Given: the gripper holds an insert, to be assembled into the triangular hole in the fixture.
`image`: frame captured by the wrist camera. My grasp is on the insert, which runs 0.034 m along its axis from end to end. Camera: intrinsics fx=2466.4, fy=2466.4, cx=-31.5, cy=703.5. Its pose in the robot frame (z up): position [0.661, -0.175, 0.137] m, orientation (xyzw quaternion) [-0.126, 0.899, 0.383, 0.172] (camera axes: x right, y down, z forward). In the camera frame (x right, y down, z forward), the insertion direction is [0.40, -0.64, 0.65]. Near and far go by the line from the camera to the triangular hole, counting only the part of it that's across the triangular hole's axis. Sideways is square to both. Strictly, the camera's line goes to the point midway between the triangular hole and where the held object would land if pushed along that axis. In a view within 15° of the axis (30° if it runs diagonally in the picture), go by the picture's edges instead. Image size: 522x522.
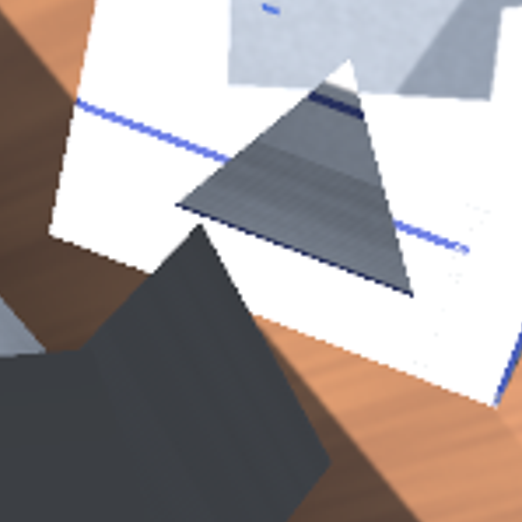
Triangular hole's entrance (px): (310, 190)
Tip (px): (204, 363)
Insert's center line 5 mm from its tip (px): (162, 410)
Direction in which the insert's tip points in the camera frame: [0.51, -0.60, 0.62]
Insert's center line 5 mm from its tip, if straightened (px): (172, 414)
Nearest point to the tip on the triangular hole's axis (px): (205, 362)
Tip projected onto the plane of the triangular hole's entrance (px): (310, 191)

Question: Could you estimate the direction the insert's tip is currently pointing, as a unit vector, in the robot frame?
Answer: [-0.12, 0.00, -0.99]

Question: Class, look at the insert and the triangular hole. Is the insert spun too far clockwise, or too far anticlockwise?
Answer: anticlockwise

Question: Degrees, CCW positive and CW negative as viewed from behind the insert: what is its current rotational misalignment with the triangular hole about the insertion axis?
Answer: 15°

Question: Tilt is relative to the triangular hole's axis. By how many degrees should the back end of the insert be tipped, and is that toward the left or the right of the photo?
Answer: 7°, toward the right.

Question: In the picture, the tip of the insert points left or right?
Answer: right
